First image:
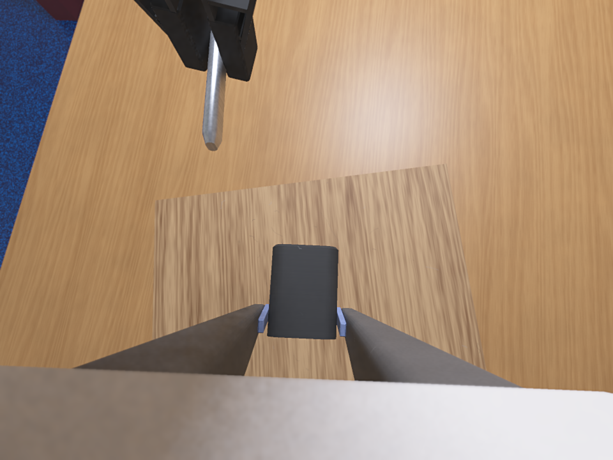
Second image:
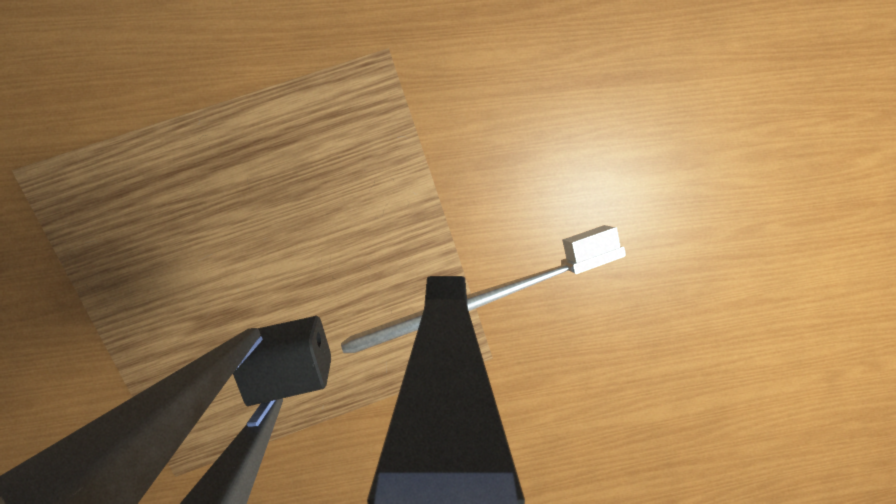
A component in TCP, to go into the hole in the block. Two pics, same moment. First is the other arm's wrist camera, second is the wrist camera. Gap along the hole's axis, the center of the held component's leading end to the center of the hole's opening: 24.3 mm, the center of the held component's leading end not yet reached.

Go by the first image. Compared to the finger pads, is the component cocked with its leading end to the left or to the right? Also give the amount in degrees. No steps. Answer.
13 deg right
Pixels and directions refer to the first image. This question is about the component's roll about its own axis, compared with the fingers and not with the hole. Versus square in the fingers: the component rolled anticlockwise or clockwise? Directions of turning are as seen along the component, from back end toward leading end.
clockwise
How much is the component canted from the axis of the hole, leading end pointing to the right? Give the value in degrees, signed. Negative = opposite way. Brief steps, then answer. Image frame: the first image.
Leading end at [211, 146]
30 mm back along its center line: [216, 76]
If it were straight, that would be at [220, 69]
The difference has a component of 4.3 px to the left
At about 2.83 px/mm, that's 4.3 / 2.83 = 1.5 mm
Its back end leans asin(1.5 / 30) = 3° that way, so its leading end points to the right
Answer: +3
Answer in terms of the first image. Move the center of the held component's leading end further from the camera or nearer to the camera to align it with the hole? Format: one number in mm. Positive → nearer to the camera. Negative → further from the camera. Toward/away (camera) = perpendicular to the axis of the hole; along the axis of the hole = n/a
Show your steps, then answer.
The first image: leading end at [211, 146], hole at [291, 249]
The second image: leading end at [342, 348], hole at [318, 339]
Let g be the gap along the axis, d the offset away from the first image's camera, and s the offset to the right in the first image
s ≈ -34.9 mm
In the first image it looks 33.5 mm out along the axis: 0.99 g - 0.15 d - 0.01 s = 33.5
In the second image it looks 5.2 mm across the axis (down is positive): -0.57 d + 0.82 s = 5.2
Solving: g = 24.5 mm, d = -59.3 mm
Answer: -59.3
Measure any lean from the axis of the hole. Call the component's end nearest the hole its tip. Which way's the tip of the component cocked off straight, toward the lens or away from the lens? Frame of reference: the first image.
Toward
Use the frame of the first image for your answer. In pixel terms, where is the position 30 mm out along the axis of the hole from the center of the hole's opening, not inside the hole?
[294, 191]
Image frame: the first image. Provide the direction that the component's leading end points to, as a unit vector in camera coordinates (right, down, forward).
[0.03, 0.93, -0.36]
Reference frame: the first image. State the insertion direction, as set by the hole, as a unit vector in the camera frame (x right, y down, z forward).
[-0.04, 0.97, -0.22]
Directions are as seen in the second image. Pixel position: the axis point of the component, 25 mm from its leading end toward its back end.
[403, 326]
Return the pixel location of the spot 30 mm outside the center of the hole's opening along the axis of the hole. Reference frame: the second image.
[373, 327]
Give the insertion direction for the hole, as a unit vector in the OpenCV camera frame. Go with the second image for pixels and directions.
[-0.98, 0.21, -0.07]
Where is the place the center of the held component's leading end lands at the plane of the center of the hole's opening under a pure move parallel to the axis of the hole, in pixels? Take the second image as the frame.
[279, 362]
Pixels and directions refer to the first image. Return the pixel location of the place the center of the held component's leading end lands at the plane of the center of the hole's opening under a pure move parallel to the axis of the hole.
[203, 216]
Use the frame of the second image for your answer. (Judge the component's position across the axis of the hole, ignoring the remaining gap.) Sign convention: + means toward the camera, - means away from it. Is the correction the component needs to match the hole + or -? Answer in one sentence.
The correction is -.
